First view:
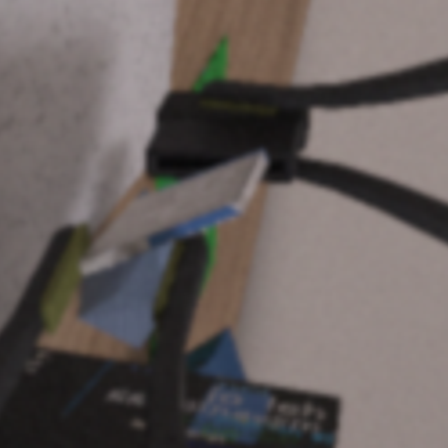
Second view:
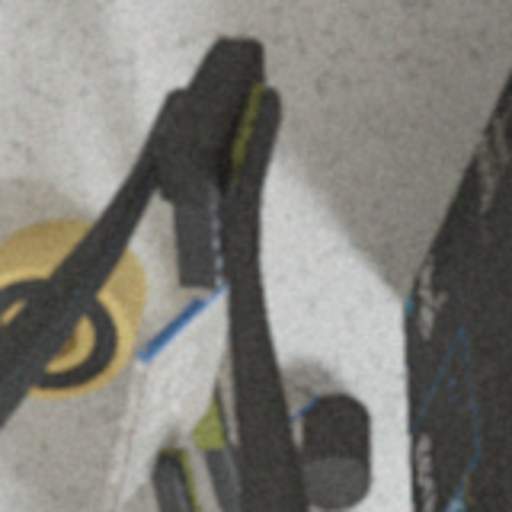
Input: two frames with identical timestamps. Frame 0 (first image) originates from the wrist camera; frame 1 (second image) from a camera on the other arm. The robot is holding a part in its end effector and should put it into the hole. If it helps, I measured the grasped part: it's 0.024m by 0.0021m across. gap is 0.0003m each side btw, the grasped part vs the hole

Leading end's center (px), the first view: [200, 180]
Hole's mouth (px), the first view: [218, 166]
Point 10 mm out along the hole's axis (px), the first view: [208, 193]
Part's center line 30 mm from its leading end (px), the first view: [162, 233]
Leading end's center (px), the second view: [194, 305]
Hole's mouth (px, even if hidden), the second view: [225, 221]
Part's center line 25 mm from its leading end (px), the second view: [165, 425]
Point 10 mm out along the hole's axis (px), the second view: [229, 275]
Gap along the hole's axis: 16 mm
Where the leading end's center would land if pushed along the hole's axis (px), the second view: [187, 220]
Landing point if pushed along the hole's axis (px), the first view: [216, 136]
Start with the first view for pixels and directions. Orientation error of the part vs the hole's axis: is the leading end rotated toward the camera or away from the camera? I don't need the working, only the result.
Away
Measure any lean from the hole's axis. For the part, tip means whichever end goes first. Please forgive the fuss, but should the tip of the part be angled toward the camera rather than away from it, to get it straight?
Yes
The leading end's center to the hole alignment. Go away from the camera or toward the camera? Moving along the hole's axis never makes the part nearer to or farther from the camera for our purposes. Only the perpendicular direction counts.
Away
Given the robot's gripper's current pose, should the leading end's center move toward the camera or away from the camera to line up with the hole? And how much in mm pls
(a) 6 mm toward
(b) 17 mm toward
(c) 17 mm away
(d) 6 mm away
d
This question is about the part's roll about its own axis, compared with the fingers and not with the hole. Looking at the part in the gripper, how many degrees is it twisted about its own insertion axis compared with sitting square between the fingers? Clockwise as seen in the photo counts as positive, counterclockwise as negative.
-23.0°
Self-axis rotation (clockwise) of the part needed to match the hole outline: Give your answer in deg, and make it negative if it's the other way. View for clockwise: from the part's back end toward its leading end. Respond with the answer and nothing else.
22.7
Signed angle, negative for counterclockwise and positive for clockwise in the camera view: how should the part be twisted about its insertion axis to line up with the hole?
22.7°
